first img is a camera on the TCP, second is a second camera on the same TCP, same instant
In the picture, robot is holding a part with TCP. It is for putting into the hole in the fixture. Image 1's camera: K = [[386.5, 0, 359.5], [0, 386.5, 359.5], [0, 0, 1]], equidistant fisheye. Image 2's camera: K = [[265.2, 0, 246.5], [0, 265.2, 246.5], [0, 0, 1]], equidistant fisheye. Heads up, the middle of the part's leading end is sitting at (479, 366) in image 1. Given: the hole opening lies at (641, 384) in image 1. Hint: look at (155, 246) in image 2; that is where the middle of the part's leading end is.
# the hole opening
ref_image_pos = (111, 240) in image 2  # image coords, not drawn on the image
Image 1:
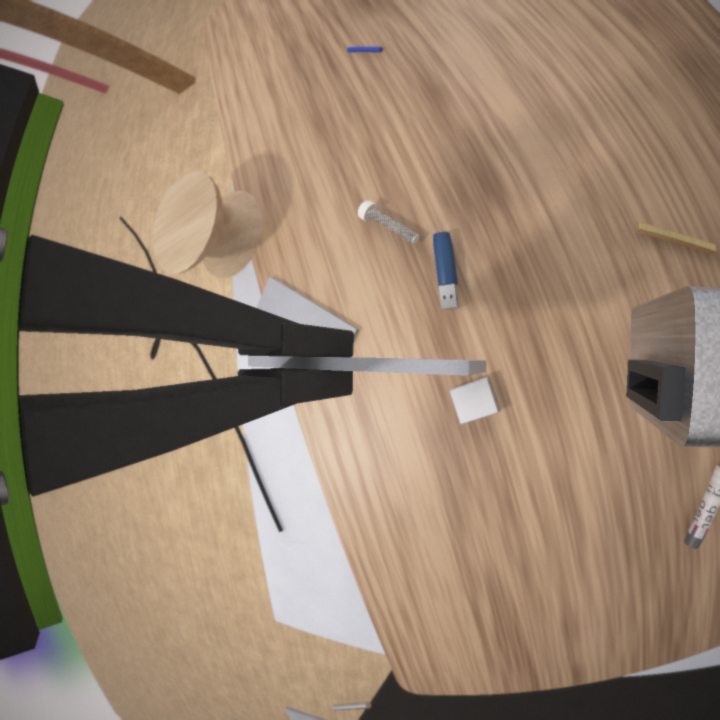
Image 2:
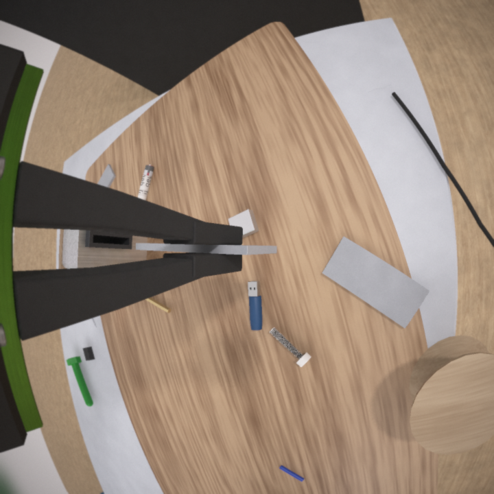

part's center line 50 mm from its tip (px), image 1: (329, 362)
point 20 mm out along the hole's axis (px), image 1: (572, 383)
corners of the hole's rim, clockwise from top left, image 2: (93, 234), (129, 237), (129, 245), (92, 242)
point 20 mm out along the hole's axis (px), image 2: (126, 240)
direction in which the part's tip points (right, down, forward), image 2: [-0.87, -0.02, 0.49]
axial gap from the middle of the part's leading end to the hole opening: 46.9 mm
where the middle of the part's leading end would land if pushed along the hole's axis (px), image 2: (115, 245)
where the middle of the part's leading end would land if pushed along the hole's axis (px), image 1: (639, 371)

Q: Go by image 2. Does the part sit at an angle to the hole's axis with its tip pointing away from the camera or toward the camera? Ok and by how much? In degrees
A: 0°

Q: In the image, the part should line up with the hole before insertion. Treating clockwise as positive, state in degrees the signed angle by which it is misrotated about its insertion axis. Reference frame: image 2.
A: -3°

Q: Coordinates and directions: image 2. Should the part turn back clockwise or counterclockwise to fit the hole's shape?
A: clockwise

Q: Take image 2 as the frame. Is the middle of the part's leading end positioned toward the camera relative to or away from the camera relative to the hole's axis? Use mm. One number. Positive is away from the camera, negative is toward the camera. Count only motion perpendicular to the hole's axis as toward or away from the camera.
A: 3.1

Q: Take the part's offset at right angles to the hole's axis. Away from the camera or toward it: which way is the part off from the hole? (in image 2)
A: away

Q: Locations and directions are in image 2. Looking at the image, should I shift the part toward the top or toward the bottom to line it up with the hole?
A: Shift it toward the top of the image.

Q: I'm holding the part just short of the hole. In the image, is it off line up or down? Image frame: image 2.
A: down

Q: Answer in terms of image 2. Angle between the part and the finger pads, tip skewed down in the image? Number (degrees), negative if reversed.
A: 0
